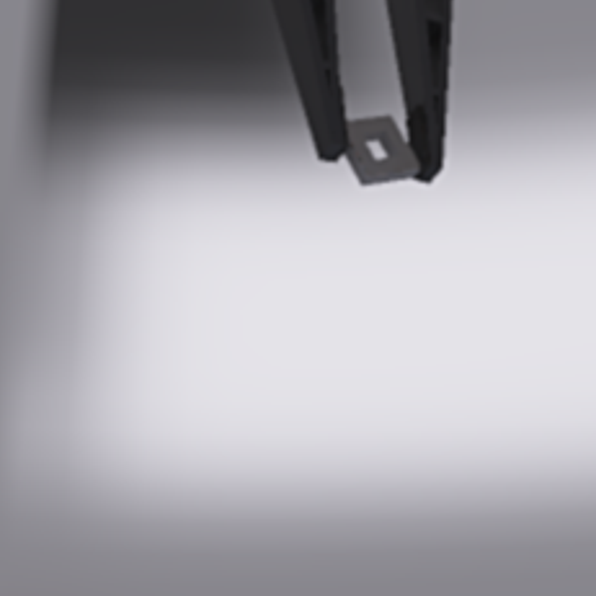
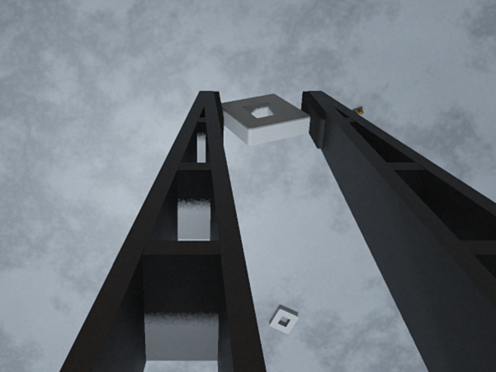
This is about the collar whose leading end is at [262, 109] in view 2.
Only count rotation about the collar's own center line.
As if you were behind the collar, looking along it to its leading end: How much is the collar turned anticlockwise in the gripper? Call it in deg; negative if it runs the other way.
-23
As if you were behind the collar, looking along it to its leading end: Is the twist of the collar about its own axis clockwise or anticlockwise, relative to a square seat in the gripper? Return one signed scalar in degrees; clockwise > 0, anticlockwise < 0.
23
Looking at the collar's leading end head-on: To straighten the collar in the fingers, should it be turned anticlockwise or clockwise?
Clockwise
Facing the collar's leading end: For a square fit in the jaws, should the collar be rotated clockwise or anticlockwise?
Clockwise
